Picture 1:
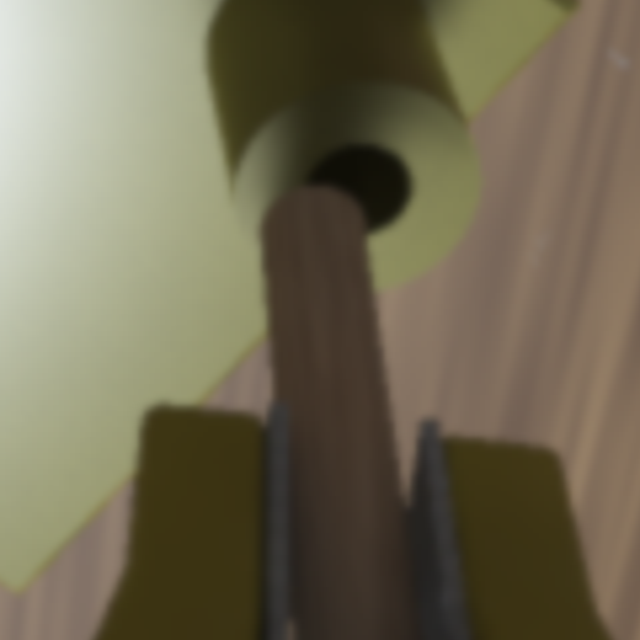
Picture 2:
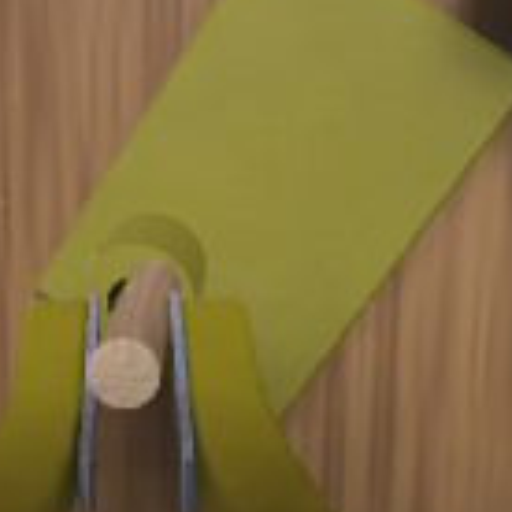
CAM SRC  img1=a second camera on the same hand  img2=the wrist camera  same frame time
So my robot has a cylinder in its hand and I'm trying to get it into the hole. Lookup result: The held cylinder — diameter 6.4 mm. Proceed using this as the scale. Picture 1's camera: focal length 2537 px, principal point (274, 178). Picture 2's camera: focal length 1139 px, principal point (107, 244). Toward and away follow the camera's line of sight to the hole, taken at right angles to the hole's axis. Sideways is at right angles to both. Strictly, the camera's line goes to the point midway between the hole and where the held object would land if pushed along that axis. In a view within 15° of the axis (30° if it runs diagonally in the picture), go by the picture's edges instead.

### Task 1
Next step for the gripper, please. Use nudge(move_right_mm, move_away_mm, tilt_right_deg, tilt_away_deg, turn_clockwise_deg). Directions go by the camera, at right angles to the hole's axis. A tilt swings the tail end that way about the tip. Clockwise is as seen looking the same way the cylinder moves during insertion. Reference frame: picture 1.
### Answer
nudge(3.3, -1.5, 5, -3, 0)
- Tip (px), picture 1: (312, 229)
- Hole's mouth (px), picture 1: (358, 190)
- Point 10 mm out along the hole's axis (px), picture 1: (385, 283)
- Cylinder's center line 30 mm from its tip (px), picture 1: (351, 581)
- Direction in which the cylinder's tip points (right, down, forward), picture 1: [-0.05, -0.58, 0.81]
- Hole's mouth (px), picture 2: (133, 303)
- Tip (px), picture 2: (153, 284)
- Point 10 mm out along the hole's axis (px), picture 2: (121, 328)
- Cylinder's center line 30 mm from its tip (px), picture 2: (132, 347)
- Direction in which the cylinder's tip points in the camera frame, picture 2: [0.11, -0.16, 0.98]
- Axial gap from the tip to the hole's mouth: 0.5 mm
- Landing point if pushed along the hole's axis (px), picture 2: (154, 283)
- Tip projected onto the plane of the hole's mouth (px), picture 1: (311, 225)

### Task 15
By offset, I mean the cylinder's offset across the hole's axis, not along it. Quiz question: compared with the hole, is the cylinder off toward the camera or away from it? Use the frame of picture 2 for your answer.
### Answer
Toward it

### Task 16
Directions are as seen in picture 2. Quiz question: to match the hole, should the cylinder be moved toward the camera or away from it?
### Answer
Away from it

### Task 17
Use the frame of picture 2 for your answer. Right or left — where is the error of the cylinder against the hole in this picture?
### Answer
Right

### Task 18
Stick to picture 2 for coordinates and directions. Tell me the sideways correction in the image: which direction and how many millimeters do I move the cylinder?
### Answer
Left, 1.2 mm

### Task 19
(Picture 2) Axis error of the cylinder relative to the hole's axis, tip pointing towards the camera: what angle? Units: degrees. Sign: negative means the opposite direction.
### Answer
-5
